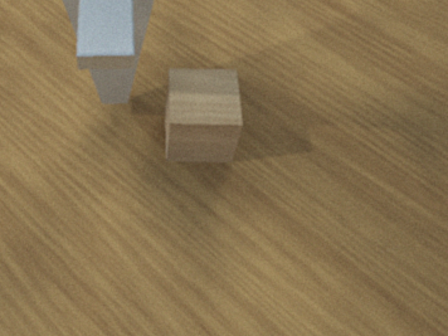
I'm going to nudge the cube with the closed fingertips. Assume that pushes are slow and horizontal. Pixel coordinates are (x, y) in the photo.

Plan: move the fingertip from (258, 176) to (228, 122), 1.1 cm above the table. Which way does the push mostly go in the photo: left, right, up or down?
up

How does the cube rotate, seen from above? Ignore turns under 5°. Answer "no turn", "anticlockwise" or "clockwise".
anticlockwise
